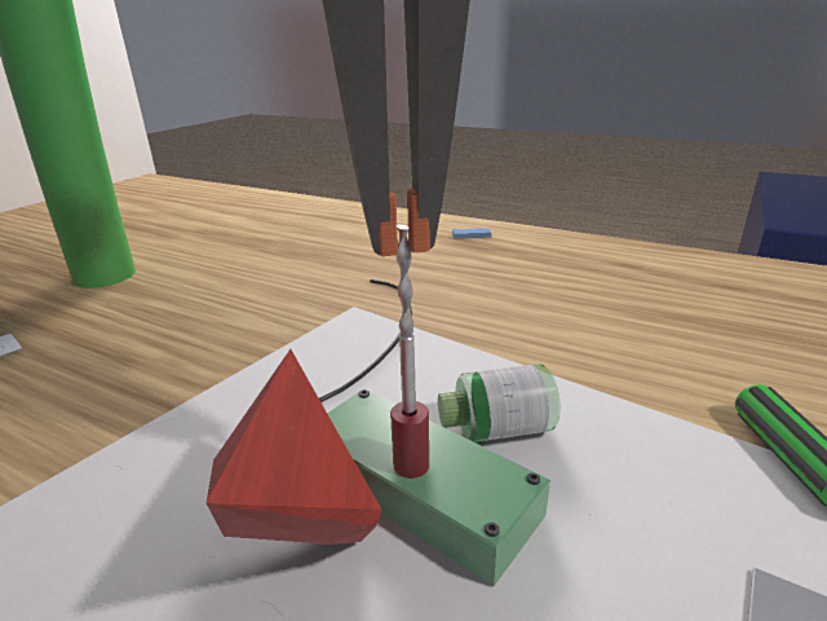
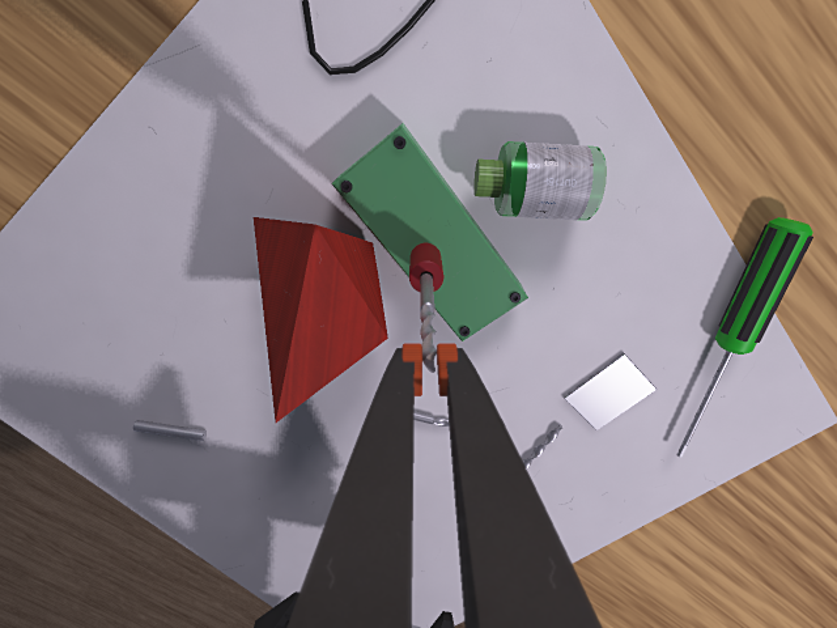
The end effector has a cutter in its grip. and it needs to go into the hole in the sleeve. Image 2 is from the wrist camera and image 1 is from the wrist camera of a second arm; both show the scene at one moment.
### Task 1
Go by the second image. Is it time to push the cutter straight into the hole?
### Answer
Yes. It's lined up and straight, so slide it straight in.
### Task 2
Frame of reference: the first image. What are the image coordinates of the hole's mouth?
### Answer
[409, 411]
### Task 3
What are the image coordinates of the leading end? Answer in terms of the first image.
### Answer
[409, 409]
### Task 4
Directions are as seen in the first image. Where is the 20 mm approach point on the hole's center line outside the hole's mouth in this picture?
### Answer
[408, 372]
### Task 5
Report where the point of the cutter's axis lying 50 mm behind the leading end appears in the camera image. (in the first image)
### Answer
[405, 304]
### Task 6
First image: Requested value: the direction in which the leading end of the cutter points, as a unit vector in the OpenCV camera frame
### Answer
[0.03, 0.89, 0.46]
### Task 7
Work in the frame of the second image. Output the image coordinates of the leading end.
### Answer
[426, 279]
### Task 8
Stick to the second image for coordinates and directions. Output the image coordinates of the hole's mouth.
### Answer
[426, 277]
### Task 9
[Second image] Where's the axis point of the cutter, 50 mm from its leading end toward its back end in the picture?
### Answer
[428, 324]
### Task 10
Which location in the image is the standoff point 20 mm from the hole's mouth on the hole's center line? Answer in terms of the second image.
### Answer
[427, 293]
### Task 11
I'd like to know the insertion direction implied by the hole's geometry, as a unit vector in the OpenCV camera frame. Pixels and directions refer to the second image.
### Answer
[0.00, -0.42, 0.91]
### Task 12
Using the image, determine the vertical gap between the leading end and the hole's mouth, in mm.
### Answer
1 mm
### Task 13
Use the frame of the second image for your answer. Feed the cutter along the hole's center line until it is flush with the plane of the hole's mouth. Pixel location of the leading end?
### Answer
[426, 278]
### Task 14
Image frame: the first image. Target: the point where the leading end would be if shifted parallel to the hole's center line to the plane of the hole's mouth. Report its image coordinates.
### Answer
[409, 411]
